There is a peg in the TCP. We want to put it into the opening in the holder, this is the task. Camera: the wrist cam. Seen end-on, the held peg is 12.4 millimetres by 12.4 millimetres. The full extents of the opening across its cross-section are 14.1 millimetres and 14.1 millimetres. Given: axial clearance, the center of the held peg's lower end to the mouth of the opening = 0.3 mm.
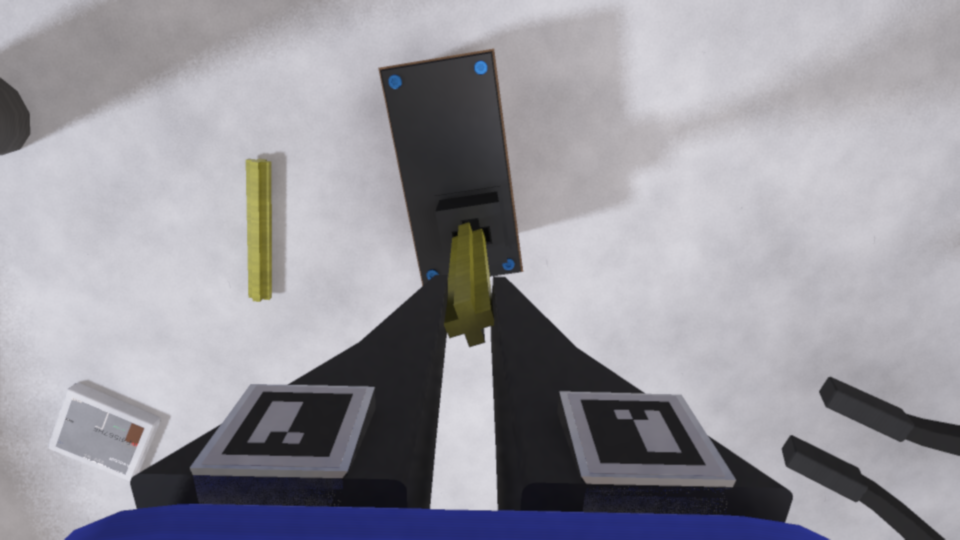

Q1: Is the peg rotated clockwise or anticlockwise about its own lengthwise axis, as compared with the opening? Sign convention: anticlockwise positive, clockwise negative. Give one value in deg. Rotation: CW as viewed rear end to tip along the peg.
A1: 9
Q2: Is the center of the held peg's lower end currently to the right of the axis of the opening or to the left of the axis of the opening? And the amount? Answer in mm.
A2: 1 mm left
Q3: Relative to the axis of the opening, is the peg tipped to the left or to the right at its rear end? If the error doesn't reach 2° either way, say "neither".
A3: neither
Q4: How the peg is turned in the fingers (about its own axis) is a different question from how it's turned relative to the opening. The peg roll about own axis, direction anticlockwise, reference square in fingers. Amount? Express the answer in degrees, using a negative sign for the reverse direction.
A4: 19
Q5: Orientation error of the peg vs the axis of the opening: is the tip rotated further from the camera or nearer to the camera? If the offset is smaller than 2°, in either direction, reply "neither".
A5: neither
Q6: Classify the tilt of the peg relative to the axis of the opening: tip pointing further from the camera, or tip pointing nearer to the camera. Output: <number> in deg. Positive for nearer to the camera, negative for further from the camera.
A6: -1
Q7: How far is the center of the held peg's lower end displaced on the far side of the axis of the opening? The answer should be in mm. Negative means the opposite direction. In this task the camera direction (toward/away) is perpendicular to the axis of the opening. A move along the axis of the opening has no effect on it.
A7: 0
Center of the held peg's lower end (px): [468, 238]
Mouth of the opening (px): [472, 237]
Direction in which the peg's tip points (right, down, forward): [-0.02, -0.32, 0.95]
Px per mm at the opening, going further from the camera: 2.4
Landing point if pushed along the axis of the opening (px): [468, 238]
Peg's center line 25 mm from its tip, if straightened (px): [467, 257]
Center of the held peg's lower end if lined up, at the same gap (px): [472, 237]
